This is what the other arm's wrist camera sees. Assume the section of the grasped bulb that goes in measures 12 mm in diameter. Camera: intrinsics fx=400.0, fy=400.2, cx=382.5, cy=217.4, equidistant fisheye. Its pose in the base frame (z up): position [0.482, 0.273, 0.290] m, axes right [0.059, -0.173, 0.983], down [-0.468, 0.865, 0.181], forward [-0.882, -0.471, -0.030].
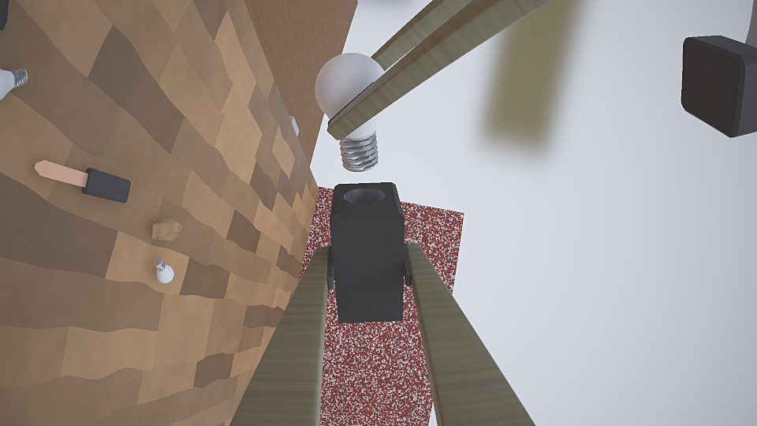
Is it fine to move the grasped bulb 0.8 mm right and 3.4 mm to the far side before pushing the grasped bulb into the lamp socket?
Not yet. That move goes the wrong way. Swing the grasped bulb's back end 4 deg right and 11 deg to the far side, pivoting on its leading end. Shift the grasped bulb 0.8 mm right and 3.4 mm to the near side. Then push it straight in.

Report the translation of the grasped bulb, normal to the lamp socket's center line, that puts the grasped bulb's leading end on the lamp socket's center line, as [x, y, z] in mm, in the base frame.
[2.1, 2.5, 1.3]

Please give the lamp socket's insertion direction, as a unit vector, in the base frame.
[-0.80, 0.58, 0.16]
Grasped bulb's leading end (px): (360, 163)
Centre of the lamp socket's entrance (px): (364, 195)
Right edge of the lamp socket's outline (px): (385, 195)
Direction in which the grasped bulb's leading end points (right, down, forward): [0.08, 0.80, 0.60]
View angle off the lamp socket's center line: 68 deg
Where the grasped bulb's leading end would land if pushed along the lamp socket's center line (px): (361, 192)
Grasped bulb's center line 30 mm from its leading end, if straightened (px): (357, 70)
